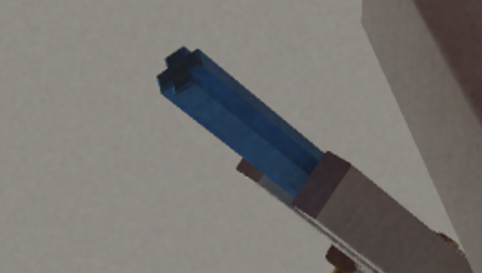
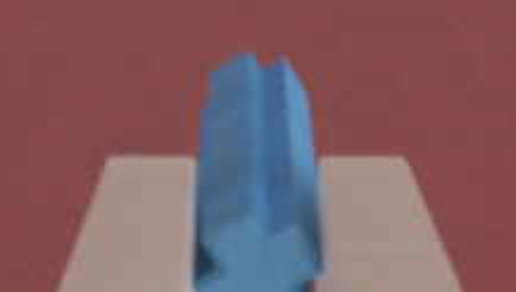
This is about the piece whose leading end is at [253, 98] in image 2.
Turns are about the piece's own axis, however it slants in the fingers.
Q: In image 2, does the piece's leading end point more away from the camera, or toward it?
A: away
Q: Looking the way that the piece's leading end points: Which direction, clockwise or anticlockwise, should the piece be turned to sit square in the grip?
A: clockwise
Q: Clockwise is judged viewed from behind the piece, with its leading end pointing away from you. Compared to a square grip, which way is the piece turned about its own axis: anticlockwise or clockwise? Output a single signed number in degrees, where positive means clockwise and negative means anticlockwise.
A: -31.3
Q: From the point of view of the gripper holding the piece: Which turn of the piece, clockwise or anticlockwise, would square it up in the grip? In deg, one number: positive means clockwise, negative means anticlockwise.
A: 31.3
